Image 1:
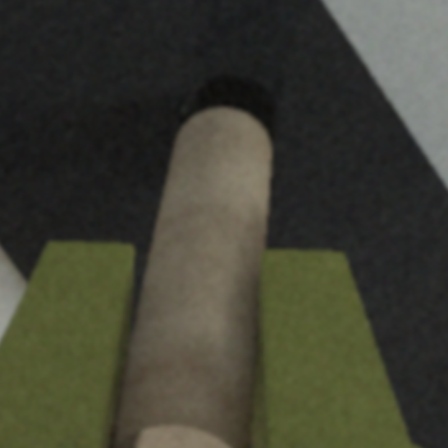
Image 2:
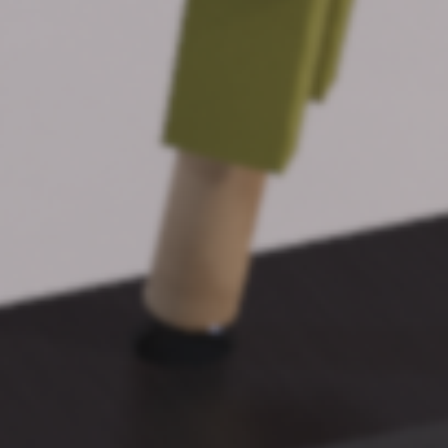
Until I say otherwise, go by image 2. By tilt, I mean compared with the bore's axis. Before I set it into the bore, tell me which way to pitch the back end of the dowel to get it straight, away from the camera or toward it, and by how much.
Away from the camera by 6°
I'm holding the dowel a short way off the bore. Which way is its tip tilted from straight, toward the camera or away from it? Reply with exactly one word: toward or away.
away
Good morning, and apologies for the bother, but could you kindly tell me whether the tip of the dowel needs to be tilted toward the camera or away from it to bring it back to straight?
Toward
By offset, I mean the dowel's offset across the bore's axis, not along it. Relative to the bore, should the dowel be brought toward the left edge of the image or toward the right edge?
It should be brought toward the left edge.
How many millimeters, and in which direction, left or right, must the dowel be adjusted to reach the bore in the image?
0.7 mm, left
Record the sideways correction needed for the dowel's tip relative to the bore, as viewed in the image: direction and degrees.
Right, 11°
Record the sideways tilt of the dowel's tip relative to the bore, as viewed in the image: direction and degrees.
Left, 11°
